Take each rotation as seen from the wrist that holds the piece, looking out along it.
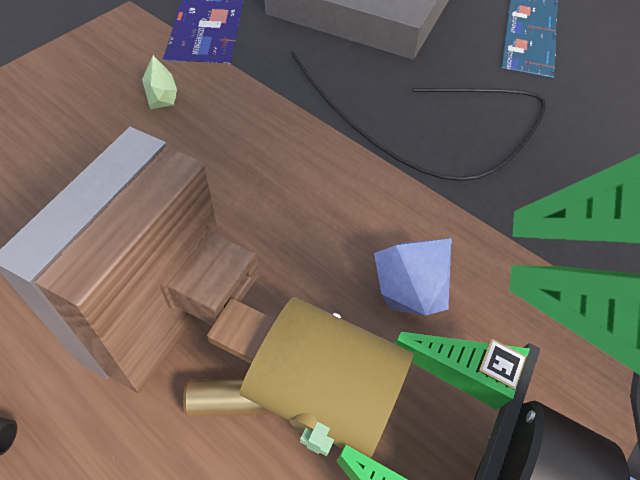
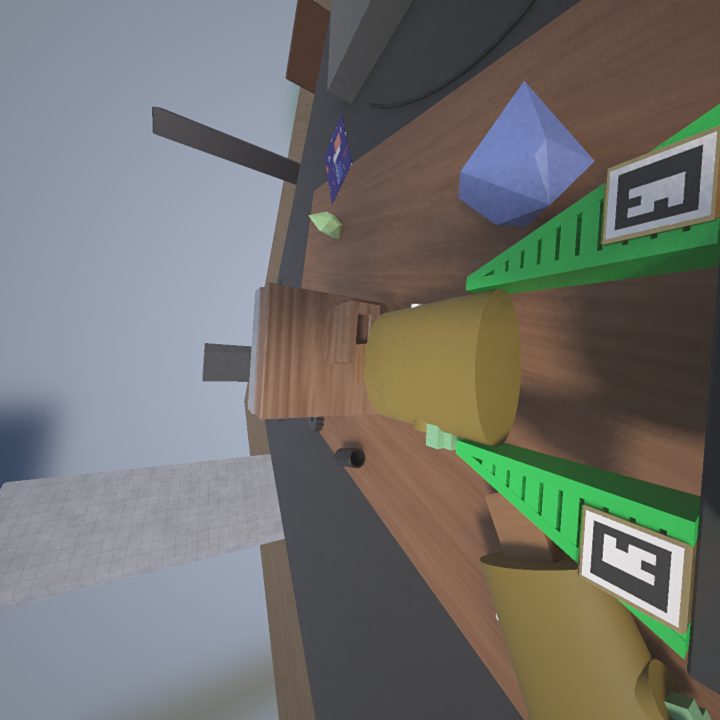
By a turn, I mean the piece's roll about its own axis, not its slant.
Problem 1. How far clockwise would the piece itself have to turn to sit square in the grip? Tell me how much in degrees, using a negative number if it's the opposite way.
-0.1
